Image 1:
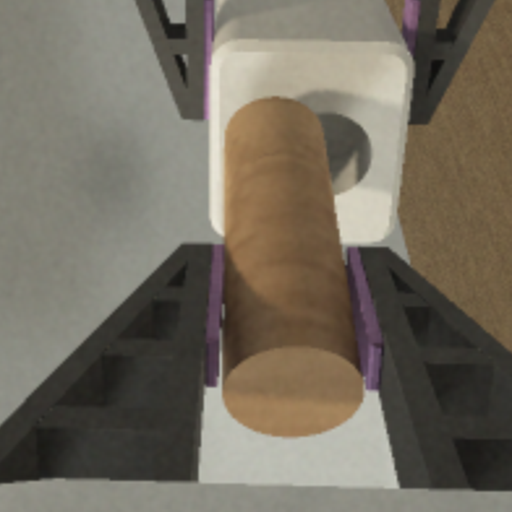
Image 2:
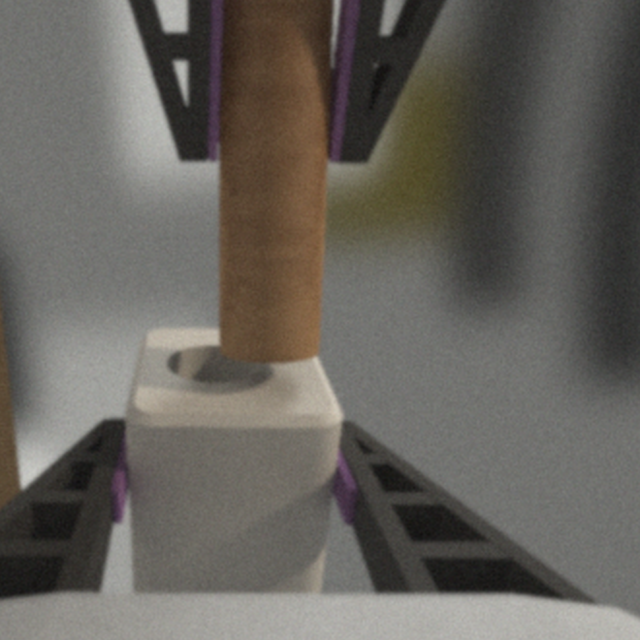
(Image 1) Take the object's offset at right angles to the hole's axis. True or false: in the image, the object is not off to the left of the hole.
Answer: False
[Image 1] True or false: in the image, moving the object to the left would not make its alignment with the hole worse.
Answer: False
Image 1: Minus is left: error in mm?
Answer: -9 mm
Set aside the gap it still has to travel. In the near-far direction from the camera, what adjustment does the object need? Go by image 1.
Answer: Move it farther from the camera.
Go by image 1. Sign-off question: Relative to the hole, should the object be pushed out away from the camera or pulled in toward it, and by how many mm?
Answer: Out away from the camera, 8 mm
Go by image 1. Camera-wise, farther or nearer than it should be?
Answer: Nearer
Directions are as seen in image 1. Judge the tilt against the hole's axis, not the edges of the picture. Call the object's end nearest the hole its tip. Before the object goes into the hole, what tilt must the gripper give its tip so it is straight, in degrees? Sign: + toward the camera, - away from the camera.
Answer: -9°
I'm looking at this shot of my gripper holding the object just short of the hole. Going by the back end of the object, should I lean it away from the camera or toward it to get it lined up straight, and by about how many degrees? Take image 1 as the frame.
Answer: Toward the camera, 9°
